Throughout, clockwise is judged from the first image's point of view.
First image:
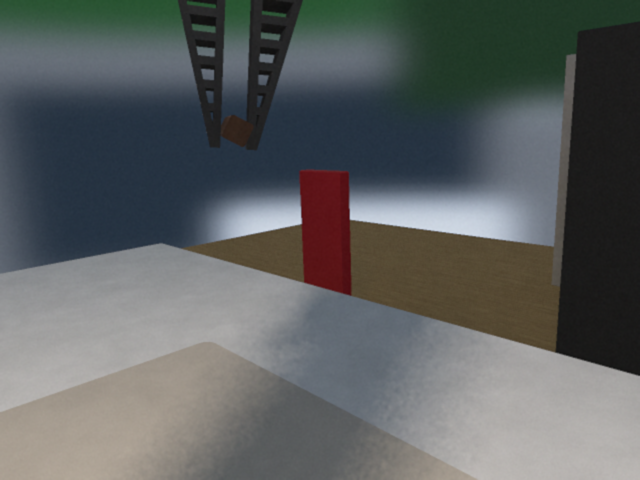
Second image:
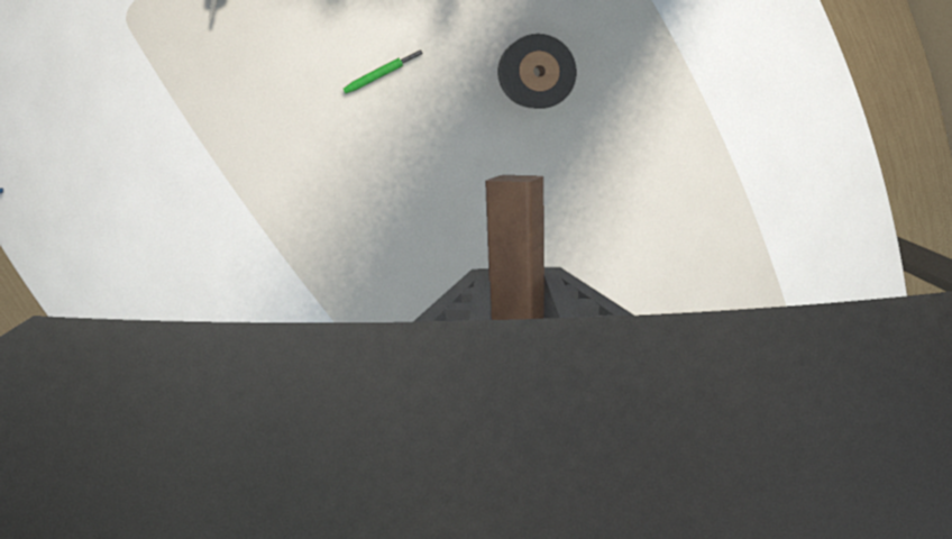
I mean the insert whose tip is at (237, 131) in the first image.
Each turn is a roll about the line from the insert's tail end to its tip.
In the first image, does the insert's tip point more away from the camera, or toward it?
Toward

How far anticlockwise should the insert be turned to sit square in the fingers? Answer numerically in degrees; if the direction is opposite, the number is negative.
23
